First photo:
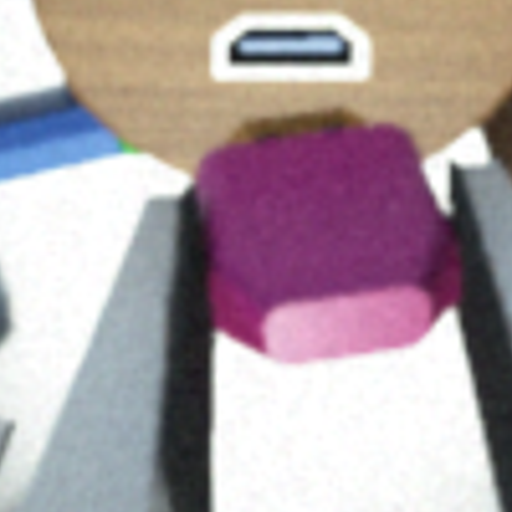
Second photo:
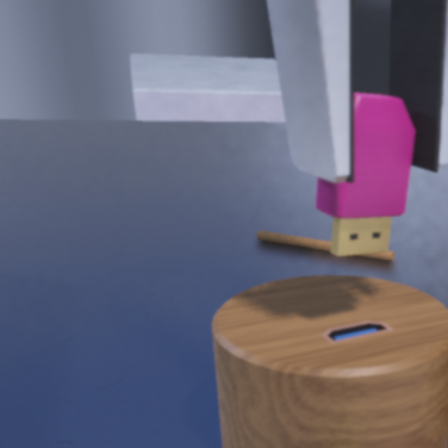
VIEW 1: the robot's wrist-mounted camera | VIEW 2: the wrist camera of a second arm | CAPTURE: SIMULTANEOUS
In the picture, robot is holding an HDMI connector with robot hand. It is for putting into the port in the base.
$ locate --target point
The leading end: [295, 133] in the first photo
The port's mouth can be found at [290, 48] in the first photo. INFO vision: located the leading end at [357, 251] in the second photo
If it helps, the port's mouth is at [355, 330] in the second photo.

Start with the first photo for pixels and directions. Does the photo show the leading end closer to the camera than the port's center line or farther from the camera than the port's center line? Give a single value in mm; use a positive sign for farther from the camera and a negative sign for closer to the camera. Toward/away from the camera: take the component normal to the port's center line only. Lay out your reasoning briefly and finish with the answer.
The first photo: leading end at [295, 133], port at [290, 48]
The second photo: leading end at [357, 251], port at [355, 330]
Let g be the gap along the axis, d the offset away from the first photo's camera, and s the offset to the right in the first photo
s ≈ 0.0 mm
In the first photo it looks 8.4 mm out along the axis: 0.41 g + 0.91 d = 8.4
In the second photo it looks 17.8 mm out along the axis: 0.91 g - 0.34 d + 0.23 s = 17.8
Solving: g = 19.7 mm, d = 0.4 mm
Answer: 0.4
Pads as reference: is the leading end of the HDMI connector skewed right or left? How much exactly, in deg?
Left, 5°
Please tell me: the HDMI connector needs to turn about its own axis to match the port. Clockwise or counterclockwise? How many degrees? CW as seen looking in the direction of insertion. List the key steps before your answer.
Across its leading end, its midline runs from [224, 142] to [366, 123]
Matched to the port, that would run from [224, 136] to [366, 129]
So it's rolled about 6° counterclockwise
Answer: Clockwise, 6°
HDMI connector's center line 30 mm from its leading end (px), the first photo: [342, 306]
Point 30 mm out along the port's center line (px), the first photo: [299, 183]
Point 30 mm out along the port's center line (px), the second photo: [357, 206]
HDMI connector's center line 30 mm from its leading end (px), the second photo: [370, 112]
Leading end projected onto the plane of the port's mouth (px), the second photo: [356, 331]
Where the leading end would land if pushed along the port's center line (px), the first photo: [290, 50]
